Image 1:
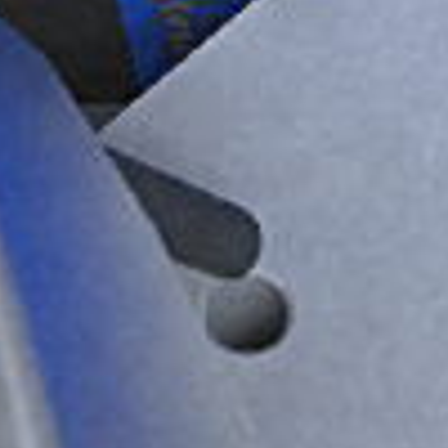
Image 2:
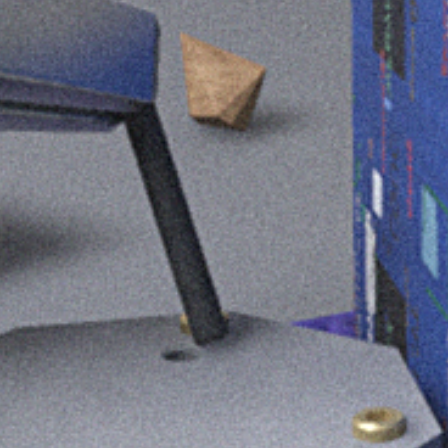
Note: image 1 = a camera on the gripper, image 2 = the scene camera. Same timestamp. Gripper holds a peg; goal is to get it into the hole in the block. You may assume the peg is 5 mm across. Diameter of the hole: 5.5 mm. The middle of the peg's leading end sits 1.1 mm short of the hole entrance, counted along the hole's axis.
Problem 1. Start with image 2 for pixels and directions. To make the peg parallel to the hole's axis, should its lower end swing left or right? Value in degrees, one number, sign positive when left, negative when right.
16.2

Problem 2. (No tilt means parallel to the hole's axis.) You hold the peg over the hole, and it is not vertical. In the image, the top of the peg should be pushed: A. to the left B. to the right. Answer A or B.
B

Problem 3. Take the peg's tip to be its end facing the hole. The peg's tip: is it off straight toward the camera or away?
Toward, by 23.4°.

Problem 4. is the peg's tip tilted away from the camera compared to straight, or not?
no

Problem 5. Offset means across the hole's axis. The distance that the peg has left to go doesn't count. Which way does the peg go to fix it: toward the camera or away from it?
Toward the camera, 1.1 mm.

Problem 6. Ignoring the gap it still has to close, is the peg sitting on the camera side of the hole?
No
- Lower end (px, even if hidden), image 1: (232, 244)
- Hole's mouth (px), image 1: (246, 309)
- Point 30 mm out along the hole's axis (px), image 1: (189, 55)
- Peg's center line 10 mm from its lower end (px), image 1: (153, 210)
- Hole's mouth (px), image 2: (183, 353)
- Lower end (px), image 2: (213, 341)
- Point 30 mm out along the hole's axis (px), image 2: (178, 143)
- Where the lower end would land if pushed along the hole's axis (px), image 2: (213, 348)
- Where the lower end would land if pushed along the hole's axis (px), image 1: (234, 252)
